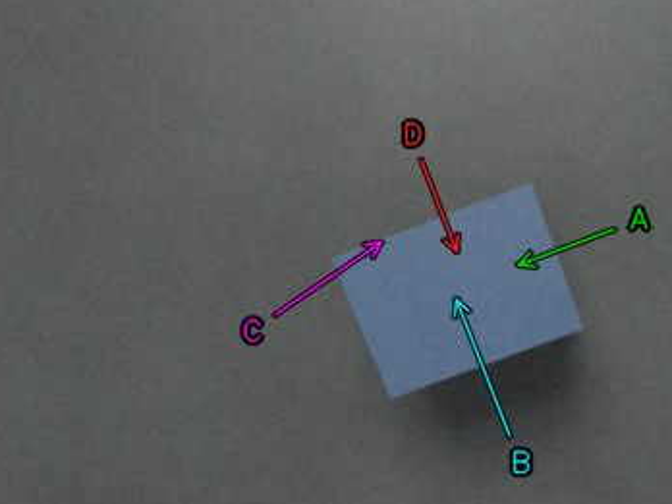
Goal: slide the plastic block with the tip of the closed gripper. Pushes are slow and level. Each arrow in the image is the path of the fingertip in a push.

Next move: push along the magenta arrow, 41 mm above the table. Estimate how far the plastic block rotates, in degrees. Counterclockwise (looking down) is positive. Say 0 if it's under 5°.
-26
